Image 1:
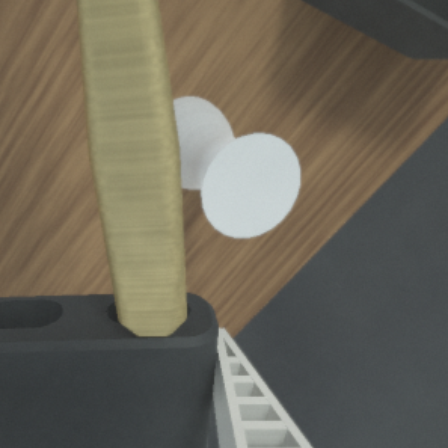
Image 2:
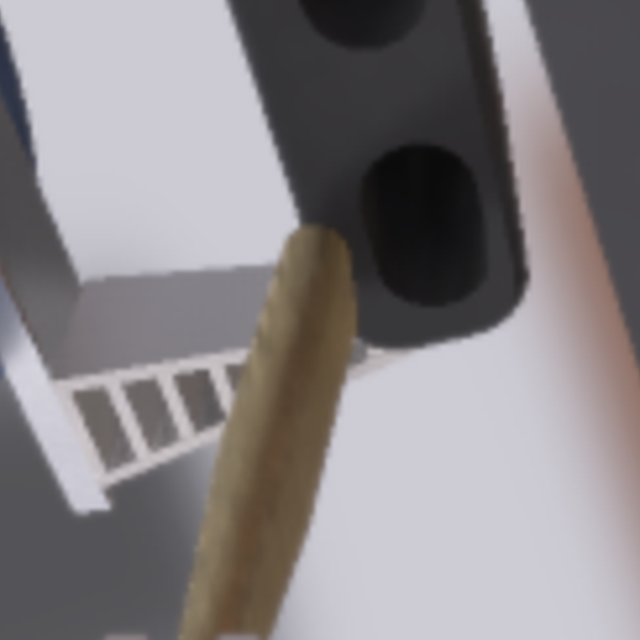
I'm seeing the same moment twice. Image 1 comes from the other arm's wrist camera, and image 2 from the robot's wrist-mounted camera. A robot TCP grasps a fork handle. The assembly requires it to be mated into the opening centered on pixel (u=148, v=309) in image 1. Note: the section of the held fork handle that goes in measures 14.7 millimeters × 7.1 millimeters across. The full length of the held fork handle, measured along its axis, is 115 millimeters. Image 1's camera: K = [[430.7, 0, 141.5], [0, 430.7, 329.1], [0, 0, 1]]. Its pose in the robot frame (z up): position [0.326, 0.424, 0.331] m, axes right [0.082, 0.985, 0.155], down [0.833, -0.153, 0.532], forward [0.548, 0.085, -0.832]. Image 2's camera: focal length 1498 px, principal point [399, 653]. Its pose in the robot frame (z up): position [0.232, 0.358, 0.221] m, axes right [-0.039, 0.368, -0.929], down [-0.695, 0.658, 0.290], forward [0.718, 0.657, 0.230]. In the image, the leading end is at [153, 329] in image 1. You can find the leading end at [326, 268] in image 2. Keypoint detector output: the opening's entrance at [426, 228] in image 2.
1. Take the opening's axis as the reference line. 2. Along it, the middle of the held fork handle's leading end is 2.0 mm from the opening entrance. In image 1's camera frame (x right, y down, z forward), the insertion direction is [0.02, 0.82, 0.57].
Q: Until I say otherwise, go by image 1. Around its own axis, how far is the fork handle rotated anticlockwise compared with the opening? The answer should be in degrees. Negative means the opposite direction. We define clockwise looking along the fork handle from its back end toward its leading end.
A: -7
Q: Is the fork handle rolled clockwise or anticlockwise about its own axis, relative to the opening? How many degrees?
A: 7 deg clockwise
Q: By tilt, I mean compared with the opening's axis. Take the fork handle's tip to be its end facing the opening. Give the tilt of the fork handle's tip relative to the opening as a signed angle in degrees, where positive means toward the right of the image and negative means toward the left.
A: +4°
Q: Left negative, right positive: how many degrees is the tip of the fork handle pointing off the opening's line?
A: 4°
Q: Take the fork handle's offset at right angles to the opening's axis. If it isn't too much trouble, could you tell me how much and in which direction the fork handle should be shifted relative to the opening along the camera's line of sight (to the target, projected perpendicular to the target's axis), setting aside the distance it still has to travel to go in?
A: 11 mm away from the camera
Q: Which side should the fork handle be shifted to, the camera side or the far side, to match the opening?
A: The far side, 11 mm.
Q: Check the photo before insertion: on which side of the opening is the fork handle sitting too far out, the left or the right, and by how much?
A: The right, 1 mm
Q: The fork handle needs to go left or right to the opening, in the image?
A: Left
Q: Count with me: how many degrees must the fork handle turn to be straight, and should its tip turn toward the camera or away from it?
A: 7 degrees, toward the camera.
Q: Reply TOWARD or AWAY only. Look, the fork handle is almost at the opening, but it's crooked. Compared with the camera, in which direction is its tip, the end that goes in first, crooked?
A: AWAY
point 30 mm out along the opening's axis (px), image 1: [146, 184]
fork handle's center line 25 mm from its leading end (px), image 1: [142, 226]
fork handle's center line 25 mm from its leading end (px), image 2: [289, 400]
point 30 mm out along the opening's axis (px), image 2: [438, 401]
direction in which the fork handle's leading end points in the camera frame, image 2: [0.11, -0.70, 0.71]
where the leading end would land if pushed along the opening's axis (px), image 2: [326, 258]
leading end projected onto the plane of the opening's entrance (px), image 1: [154, 337]
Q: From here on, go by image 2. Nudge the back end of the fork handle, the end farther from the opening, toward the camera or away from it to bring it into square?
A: Away from it
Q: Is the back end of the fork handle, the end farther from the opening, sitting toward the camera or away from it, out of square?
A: Toward the camera
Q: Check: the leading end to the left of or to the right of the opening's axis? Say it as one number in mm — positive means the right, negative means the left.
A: -11
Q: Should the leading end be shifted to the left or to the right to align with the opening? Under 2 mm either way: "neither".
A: right
